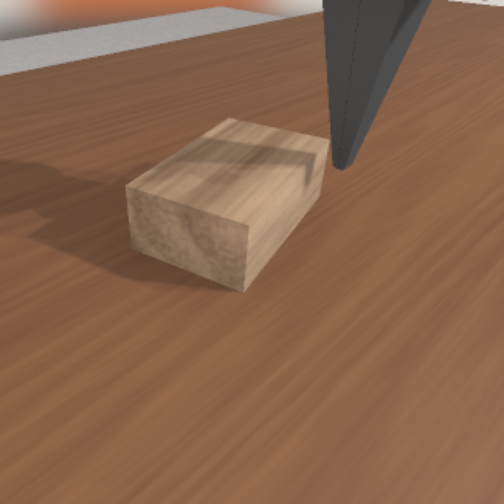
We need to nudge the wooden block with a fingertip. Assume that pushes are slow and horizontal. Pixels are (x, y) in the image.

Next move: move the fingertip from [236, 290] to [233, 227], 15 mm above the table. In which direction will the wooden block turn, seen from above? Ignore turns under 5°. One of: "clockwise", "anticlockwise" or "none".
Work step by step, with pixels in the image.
In the image, it goes mostly up.
The center of mass is at [235, 191]. Projected to the push's height, it's at [234, 196].
The push's line passes through the center of mass.
Pushing up, through the center of mass, slides it with almost no turn.
Answer: none
